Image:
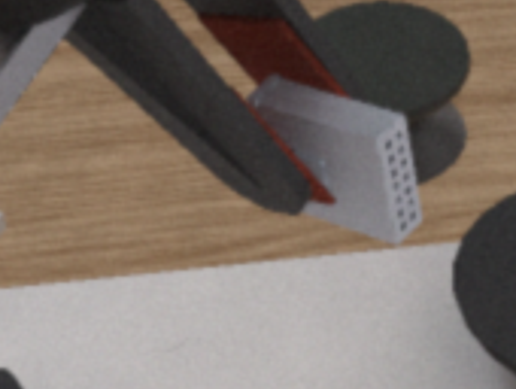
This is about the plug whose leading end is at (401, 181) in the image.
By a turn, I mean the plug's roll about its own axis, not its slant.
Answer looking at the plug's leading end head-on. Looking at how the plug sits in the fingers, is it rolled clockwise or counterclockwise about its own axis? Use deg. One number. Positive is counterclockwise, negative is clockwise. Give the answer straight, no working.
-20

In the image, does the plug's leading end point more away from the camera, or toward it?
Toward

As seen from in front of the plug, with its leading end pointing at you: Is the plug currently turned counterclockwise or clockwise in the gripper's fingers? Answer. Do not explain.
Clockwise

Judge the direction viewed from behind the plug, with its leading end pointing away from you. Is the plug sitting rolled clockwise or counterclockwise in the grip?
Counterclockwise

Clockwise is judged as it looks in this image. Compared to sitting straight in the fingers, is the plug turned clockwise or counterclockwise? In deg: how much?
Clockwise, 20°
